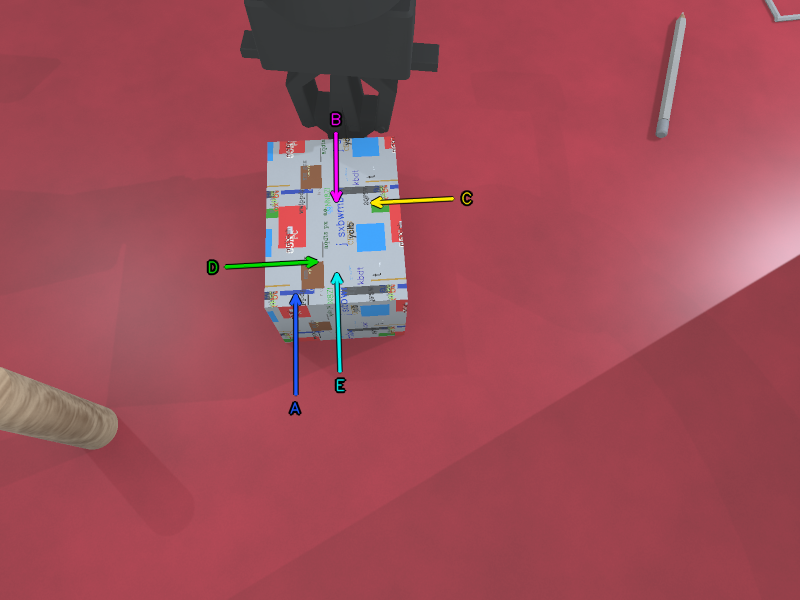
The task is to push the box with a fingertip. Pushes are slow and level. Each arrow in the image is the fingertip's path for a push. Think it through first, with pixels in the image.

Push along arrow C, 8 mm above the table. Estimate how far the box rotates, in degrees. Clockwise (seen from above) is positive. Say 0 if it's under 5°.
Center of mass: [338, 241]
Path: [452, 198] to [372, 202]
Looking along the push, its line passes 36 mm right of the center of mass.
Pushing on the right turns it counterclockwise.
Answer: -30
